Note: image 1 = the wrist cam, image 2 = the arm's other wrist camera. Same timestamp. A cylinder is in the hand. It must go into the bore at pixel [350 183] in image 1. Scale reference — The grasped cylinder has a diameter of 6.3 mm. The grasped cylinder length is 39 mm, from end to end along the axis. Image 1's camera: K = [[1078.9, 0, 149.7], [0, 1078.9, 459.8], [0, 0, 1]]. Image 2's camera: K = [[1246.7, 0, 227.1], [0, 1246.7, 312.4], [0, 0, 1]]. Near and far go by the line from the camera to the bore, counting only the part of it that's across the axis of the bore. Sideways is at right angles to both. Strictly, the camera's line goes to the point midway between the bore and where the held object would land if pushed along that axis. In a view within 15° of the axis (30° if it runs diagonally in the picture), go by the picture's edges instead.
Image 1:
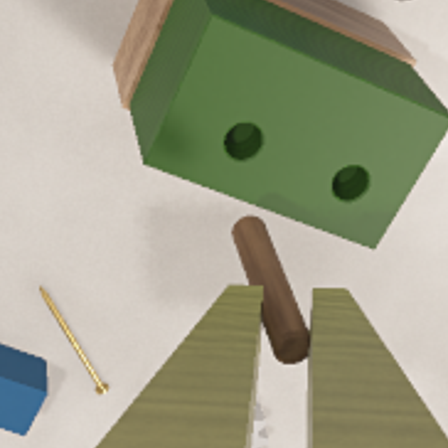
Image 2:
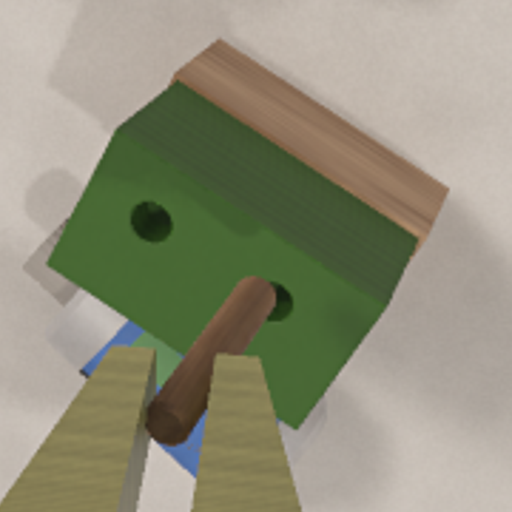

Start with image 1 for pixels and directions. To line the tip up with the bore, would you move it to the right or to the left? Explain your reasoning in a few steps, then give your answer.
Tip at [248, 229], bore at [350, 183]
Gap along the axis ≈ 16.1 mm
Pushed straight in, it lands at [233, 190]
Its miss has a component of 108.8 px to the left
Scale that way ≈ 5.29 px/mm
Offset = 108.8 / 5.29 = 20.6 mm
Answer: Right

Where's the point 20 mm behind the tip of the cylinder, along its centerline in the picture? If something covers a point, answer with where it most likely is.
[269, 286]

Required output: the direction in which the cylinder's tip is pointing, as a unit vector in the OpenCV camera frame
[-0.11, -0.64, 0.76]

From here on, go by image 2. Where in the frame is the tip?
[256, 293]

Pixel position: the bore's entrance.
[150, 223]

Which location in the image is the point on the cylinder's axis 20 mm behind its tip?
[214, 355]

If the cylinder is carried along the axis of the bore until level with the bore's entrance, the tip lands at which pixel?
[285, 251]
